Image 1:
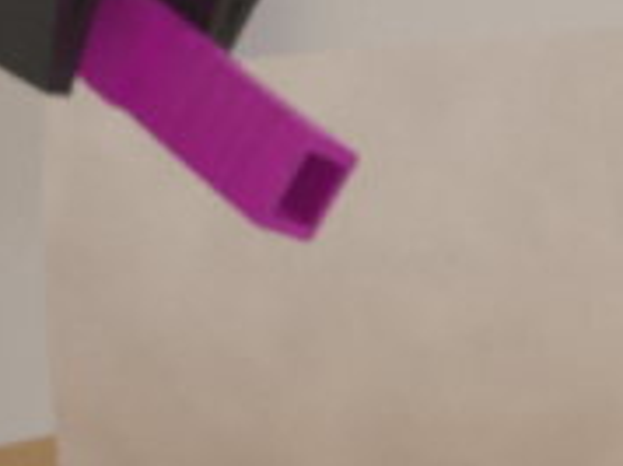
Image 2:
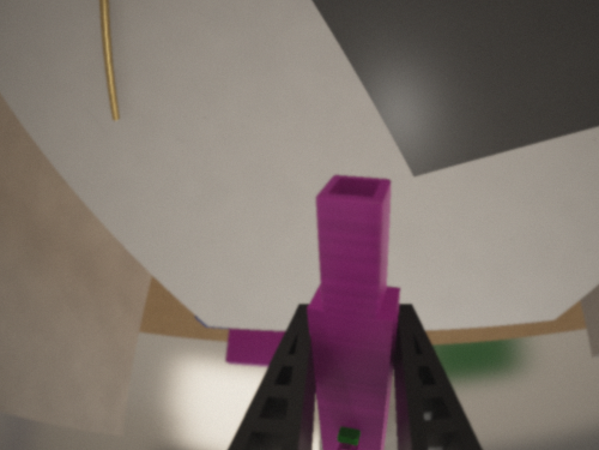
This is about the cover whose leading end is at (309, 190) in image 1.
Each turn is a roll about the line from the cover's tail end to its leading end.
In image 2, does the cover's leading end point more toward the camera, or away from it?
Toward

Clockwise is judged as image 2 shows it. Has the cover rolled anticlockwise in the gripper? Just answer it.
No

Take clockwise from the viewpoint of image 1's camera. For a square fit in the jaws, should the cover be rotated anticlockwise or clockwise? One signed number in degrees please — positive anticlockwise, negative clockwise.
13
